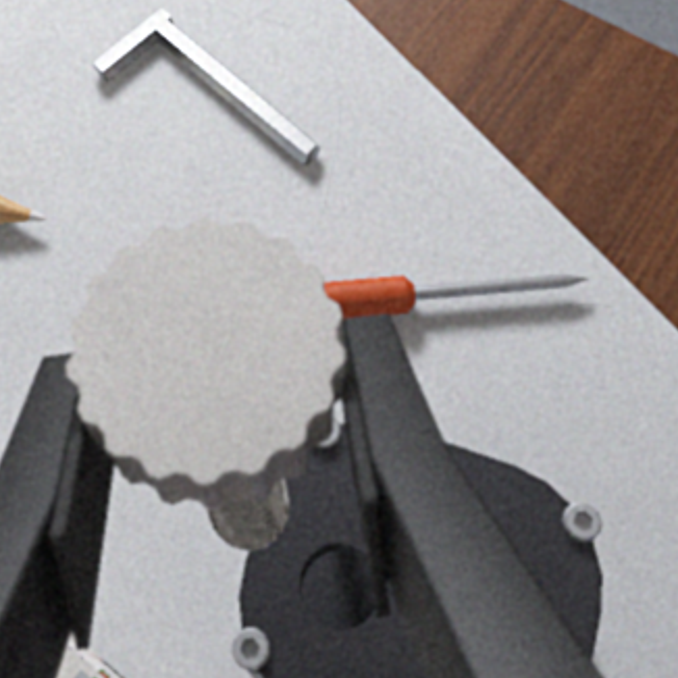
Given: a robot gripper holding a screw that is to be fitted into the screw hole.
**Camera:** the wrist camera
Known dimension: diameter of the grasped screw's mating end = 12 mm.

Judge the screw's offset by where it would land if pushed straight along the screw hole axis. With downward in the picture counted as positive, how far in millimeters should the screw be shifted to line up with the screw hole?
+7.1 mm
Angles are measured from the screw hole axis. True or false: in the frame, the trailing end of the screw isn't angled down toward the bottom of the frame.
True
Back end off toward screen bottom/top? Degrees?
Toward screen top, 2°
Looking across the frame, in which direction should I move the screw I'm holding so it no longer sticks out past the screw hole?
To the right.
